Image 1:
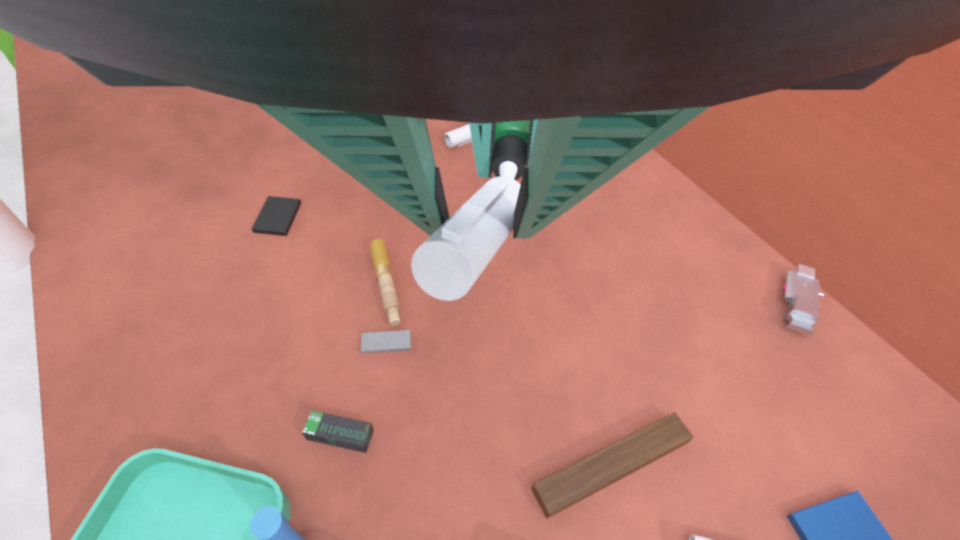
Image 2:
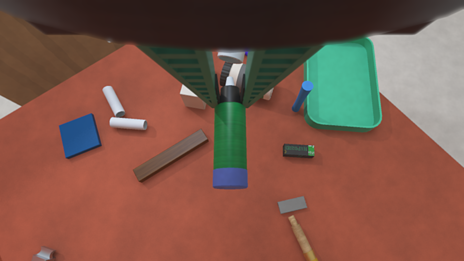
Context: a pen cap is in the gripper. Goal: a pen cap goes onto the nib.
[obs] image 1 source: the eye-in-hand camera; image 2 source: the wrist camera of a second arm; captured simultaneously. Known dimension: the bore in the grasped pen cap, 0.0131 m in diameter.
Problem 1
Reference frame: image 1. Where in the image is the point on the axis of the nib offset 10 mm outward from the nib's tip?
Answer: (503, 203)

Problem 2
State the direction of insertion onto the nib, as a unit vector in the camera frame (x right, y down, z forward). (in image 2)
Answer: [0.00, 0.95, -0.30]

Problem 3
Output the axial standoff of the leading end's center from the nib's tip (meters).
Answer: 0.0106 m

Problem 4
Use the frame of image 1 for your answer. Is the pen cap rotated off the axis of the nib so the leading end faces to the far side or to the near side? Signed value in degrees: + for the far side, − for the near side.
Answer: 20

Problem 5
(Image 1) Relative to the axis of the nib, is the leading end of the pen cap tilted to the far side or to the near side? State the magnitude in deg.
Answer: Far side, 20°

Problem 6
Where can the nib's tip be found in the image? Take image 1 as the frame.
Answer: (506, 183)

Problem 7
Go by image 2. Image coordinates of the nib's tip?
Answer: (230, 78)

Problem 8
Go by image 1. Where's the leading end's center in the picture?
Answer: (503, 200)

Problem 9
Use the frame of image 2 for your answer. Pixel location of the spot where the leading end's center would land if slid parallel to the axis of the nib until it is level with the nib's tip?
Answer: (229, 76)

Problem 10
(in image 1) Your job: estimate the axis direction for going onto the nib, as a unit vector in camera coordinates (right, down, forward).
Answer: [0.12, -0.76, 0.64]

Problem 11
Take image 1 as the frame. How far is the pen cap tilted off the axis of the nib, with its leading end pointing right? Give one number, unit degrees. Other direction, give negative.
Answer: 14

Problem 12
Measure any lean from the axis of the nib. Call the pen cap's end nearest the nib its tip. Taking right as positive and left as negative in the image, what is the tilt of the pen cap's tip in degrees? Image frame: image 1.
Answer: 14°

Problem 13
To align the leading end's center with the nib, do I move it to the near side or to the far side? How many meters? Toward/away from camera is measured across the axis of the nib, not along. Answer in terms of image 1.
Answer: Far side, 0.0020 m

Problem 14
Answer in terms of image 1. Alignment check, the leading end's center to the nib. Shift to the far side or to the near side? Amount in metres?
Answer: Far side, 0.0020 m

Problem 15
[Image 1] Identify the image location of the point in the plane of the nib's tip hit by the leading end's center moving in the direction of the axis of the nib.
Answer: (506, 178)

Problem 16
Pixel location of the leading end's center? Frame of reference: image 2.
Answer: (229, 60)
